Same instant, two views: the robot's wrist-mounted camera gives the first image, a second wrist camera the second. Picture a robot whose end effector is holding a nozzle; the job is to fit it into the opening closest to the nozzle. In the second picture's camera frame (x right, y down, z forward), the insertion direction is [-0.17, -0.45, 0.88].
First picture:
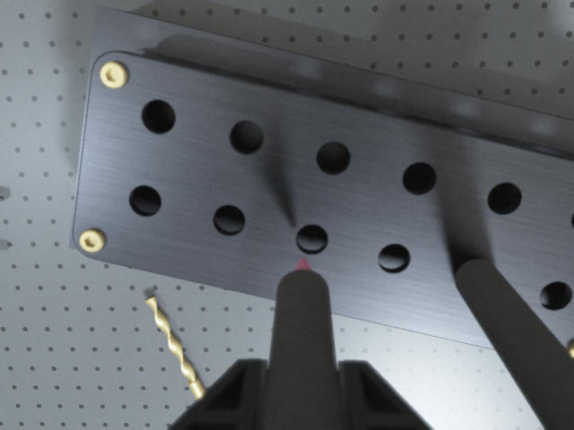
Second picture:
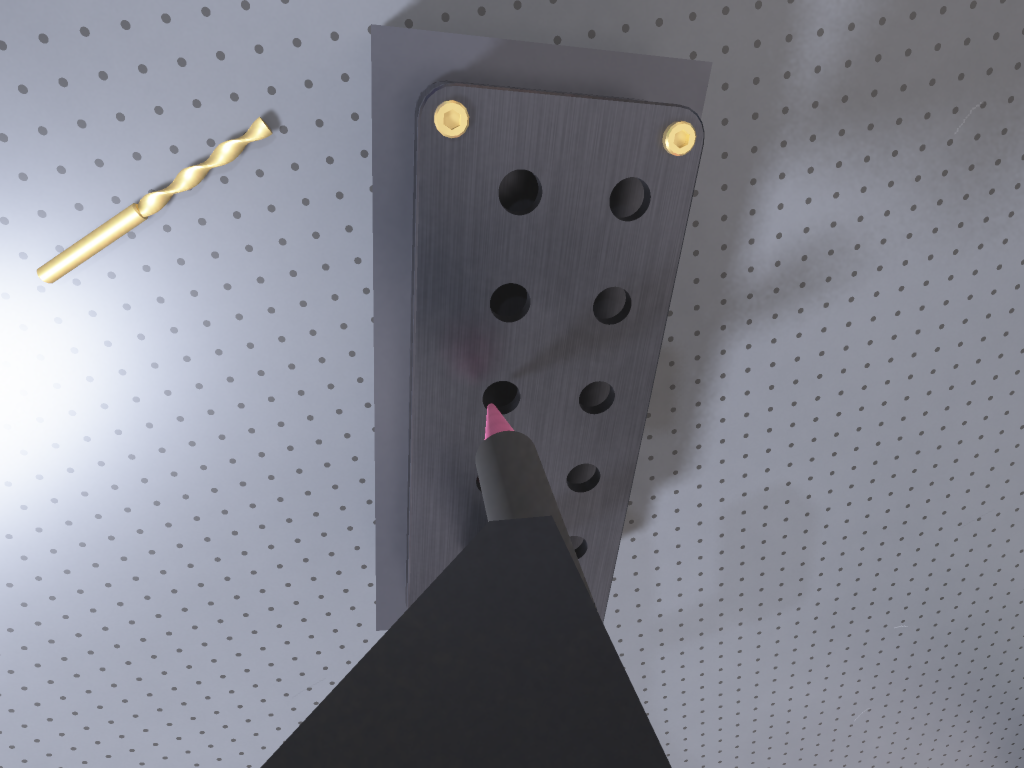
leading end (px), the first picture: (303, 260)
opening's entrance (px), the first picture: (312, 239)
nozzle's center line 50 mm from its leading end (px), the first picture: (302, 386)
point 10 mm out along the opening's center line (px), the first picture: (312, 254)
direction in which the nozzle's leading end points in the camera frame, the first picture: [0.03, -0.29, 0.96]
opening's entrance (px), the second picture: (501, 398)
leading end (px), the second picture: (491, 406)
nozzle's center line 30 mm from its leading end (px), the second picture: (518, 499)
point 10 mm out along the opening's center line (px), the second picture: (509, 421)
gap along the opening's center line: 6 mm
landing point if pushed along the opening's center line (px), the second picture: (486, 392)
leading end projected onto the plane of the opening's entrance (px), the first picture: (303, 250)
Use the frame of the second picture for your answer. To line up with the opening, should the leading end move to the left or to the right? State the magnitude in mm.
right, 3 mm
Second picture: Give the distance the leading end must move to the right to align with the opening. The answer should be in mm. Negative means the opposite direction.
3
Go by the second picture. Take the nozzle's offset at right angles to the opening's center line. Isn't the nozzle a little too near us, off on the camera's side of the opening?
Yes
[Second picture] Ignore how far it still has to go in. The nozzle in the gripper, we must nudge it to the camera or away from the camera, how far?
Away from the camera, 2 mm.
